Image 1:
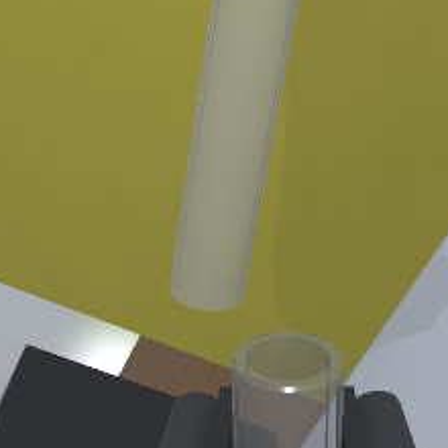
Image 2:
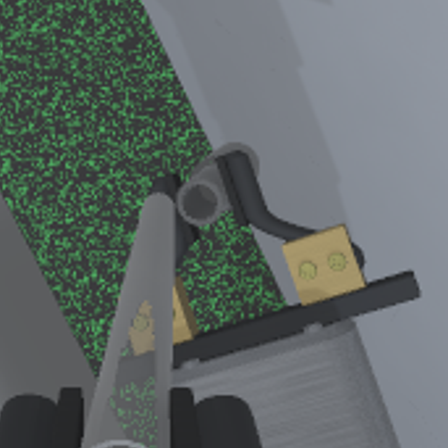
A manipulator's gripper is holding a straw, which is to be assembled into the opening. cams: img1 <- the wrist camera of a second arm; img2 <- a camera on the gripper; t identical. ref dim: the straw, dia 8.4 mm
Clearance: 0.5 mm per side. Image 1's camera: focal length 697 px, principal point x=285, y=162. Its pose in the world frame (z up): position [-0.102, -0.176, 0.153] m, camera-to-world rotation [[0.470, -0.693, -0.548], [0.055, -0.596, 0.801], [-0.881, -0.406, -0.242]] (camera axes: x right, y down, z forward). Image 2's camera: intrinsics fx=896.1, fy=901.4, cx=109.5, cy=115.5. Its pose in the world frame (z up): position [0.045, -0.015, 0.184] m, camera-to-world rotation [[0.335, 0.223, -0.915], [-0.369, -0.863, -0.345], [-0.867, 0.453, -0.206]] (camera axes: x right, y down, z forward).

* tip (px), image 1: x=206, y=291
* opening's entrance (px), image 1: x=288, y=357
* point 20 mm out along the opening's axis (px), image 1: x=290, y=188
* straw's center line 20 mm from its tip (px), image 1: x=234, y=125
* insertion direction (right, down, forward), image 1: [-0.01, 0.97, 0.26]
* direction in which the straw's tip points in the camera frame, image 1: [-0.18, 0.94, 0.30]
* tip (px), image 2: x=158, y=209
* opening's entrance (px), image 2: x=199, y=202
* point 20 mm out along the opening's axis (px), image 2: x=186, y=215
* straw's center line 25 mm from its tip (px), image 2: x=156, y=225
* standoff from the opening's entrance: 6.8 mm
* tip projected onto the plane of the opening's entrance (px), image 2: x=163, y=204
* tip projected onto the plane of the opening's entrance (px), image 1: x=207, y=345

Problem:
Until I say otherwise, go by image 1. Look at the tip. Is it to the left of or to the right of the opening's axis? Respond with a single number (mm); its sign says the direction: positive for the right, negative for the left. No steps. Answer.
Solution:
-9.2

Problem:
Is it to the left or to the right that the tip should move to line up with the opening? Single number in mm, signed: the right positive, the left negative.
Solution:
9.2

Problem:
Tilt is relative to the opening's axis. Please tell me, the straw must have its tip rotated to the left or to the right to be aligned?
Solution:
To the right.

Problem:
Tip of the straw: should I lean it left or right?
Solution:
Right.

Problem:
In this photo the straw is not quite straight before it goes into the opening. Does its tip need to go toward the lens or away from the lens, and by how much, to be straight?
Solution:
Toward the lens, 3.4°

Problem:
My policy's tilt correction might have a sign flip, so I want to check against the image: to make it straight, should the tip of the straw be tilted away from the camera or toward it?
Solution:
The tip should be tilted toward the camera.

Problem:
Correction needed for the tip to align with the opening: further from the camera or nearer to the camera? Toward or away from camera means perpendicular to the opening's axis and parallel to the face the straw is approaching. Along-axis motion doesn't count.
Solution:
nearer
